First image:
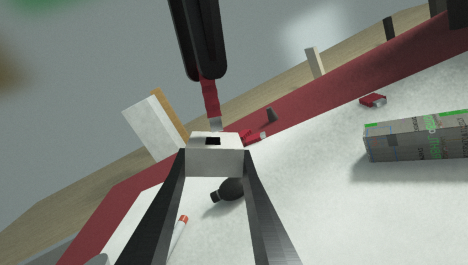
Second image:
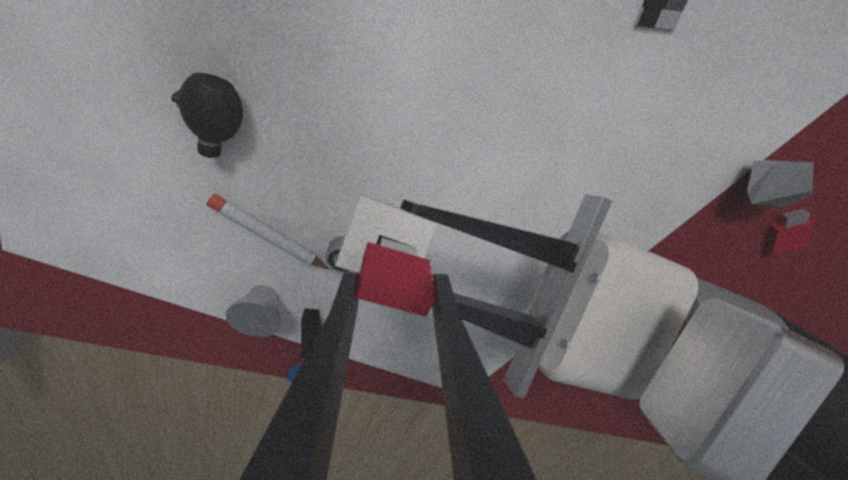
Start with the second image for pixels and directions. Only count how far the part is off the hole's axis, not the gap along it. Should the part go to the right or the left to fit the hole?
It should go to the left.

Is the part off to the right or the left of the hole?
It's off to the right.

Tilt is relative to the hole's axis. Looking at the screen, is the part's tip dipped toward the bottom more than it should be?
No

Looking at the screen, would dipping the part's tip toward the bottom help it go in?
Yes

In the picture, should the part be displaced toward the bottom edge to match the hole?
Yes

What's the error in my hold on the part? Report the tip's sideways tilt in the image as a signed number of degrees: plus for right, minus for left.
4°

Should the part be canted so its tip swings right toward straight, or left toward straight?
Left

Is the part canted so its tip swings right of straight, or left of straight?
Right

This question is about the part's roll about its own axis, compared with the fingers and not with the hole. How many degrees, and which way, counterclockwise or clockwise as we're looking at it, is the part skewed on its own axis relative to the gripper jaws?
16 degrees clockwise

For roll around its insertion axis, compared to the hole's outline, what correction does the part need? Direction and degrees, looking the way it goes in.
Clockwise 3°

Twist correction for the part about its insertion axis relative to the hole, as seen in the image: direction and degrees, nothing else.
clockwise 3°

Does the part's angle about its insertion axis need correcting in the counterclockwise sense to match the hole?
No.
